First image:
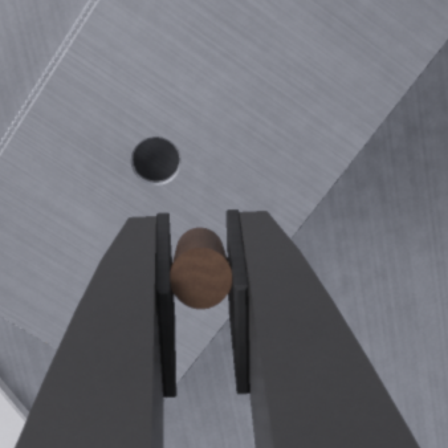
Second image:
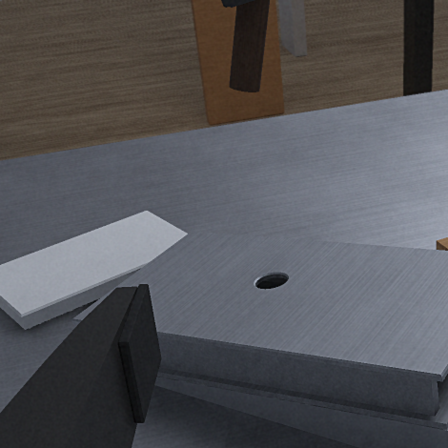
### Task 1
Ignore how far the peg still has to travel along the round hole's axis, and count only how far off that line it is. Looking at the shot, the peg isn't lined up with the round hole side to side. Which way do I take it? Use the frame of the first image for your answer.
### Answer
Left

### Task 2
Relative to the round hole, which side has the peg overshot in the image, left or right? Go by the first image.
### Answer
Right

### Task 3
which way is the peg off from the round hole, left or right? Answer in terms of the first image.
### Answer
right

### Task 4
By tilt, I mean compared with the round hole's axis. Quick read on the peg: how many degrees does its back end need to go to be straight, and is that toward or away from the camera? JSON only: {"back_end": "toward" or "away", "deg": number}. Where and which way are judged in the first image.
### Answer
{"back_end": "away", "deg": 18}

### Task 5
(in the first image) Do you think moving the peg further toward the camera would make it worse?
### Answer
Yes
